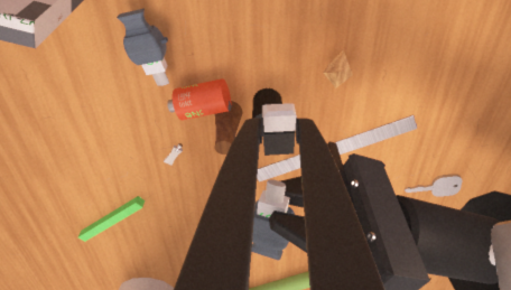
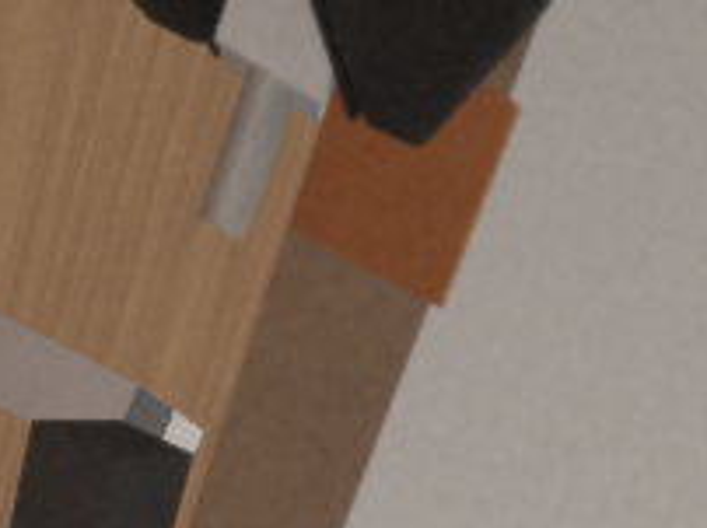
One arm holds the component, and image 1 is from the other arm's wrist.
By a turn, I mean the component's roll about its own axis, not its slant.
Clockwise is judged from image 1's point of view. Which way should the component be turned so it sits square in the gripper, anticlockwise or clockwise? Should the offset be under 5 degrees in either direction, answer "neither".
anticlockwise
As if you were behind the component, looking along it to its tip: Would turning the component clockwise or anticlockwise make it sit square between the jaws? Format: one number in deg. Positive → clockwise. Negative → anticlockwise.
22
